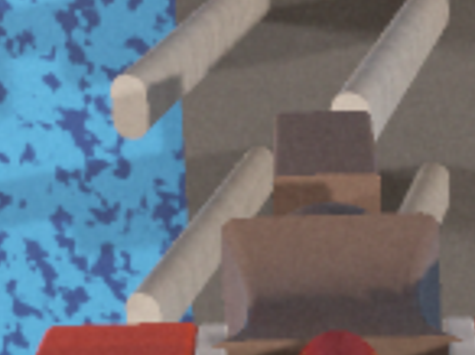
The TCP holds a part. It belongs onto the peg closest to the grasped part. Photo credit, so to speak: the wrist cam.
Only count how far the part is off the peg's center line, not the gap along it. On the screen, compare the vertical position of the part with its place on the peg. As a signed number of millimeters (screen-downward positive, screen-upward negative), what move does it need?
+1.4 mm
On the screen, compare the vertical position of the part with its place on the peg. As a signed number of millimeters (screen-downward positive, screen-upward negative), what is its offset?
-1.4 mm
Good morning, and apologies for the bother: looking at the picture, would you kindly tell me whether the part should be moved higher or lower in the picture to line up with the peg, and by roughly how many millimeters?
Lower, by 1.4 mm
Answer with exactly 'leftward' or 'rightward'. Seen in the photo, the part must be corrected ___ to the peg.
leftward
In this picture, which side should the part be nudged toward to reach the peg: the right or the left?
It should be nudged toward the left.
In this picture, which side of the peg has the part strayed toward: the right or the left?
It has strayed toward the right.
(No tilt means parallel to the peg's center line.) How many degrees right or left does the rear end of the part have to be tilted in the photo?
17° left.
